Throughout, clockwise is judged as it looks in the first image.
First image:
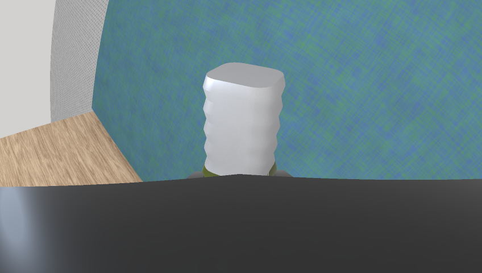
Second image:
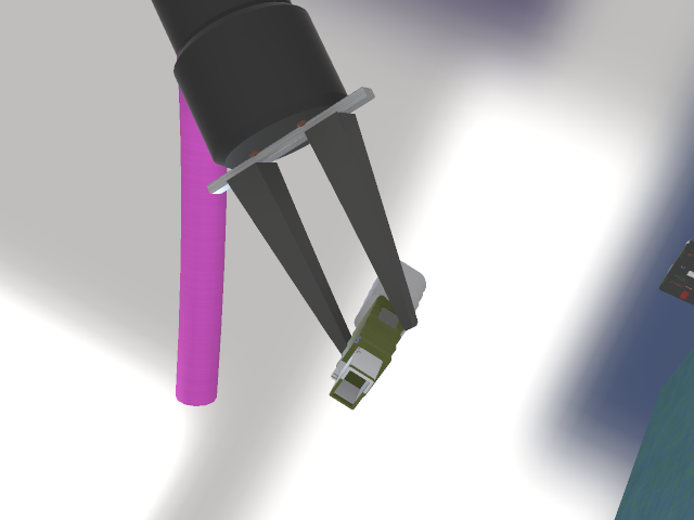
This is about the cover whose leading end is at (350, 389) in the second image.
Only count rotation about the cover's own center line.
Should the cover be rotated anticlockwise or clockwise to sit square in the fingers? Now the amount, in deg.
anticlockwise, 26°
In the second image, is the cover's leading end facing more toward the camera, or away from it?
toward
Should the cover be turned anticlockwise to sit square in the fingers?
yes
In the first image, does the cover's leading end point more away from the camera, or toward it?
away
